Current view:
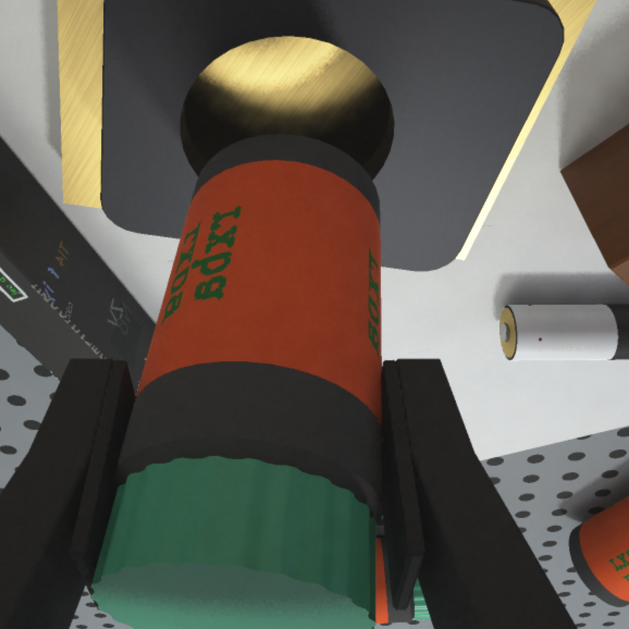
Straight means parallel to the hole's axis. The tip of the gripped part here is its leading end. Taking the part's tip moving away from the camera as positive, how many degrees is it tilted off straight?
-3.1°

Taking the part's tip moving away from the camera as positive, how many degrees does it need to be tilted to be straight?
3.1°

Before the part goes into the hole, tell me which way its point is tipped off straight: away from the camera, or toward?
Toward

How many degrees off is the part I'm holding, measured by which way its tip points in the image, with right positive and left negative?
5.4°

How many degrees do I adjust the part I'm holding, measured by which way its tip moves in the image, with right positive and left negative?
-5.4°

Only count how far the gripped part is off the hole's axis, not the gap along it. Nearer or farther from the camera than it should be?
farther
